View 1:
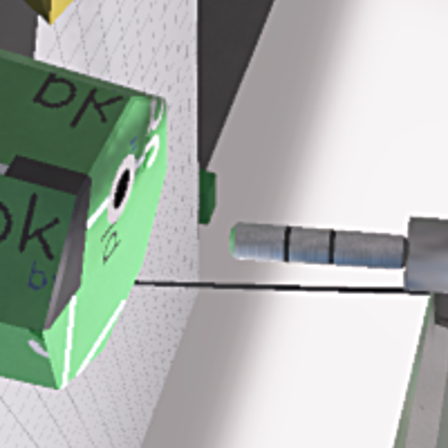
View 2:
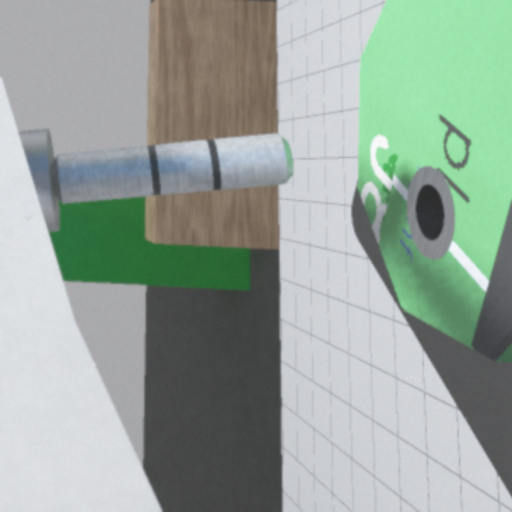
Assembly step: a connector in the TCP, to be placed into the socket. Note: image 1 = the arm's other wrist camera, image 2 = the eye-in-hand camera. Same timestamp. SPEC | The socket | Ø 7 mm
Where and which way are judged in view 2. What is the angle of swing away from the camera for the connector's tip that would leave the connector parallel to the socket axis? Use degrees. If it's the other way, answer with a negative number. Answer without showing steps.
+9

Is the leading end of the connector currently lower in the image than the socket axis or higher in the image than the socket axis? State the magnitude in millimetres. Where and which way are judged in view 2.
5.9 mm higher

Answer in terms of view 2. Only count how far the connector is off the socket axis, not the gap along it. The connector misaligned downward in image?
No

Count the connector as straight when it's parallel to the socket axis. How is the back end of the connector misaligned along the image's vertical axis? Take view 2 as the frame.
Tilted down

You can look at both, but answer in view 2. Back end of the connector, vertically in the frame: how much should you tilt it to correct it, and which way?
8°, up

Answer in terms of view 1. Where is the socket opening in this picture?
[121, 188]

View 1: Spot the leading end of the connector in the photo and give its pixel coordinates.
[231, 240]

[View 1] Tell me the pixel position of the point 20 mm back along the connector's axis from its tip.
[349, 248]

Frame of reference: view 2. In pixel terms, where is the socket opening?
[430, 212]

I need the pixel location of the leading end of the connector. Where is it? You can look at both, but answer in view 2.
[289, 157]

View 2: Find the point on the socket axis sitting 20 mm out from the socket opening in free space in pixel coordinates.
[272, 204]

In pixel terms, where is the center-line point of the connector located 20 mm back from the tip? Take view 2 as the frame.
[130, 172]

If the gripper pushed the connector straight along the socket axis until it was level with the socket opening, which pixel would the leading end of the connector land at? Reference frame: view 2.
[430, 165]

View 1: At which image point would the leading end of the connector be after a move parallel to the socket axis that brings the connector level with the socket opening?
[122, 210]
